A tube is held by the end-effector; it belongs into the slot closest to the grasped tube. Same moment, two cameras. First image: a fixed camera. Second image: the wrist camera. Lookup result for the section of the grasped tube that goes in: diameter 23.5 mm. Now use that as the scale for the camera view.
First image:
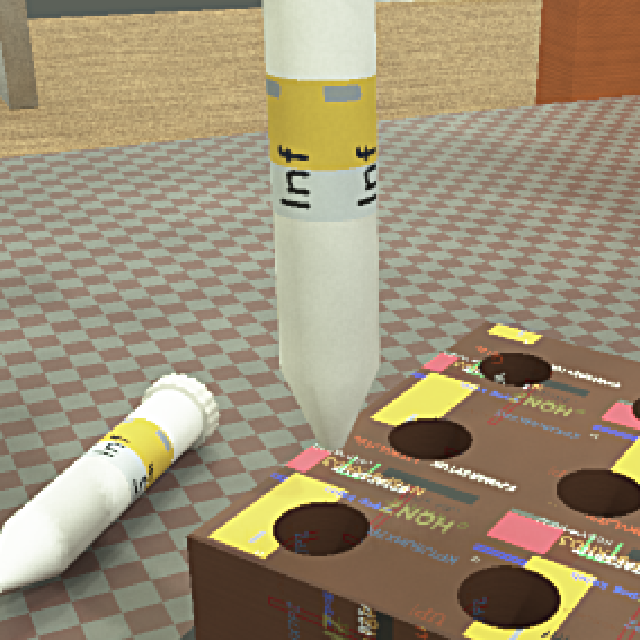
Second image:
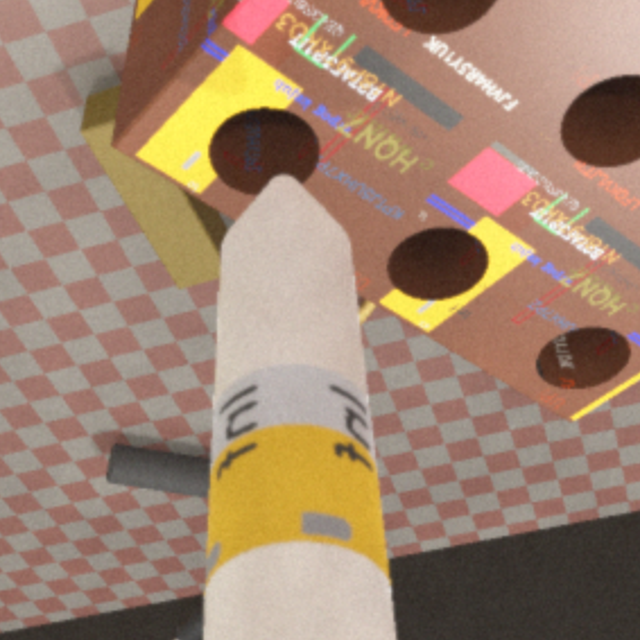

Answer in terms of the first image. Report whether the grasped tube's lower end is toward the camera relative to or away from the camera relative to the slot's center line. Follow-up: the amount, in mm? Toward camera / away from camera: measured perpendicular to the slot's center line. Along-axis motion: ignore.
Away, 6.7 mm
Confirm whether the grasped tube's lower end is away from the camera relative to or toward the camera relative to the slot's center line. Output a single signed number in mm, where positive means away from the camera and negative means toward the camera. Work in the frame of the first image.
6.7
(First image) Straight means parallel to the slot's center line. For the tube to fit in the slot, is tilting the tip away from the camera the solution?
Yes
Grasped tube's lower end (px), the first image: (332, 444)
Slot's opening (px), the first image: (321, 527)
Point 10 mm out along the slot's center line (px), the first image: (320, 493)
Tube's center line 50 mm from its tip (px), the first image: (326, 248)
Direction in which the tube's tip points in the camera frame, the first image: [-0.03, 0.91, 0.41]
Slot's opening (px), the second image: (264, 152)
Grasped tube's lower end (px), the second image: (283, 187)
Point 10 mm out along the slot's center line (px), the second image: (264, 182)
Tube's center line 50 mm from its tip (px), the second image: (290, 373)
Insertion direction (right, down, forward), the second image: [-0.01, -0.65, 0.76]
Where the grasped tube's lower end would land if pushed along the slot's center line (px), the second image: (281, 128)
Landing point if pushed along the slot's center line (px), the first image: (333, 512)
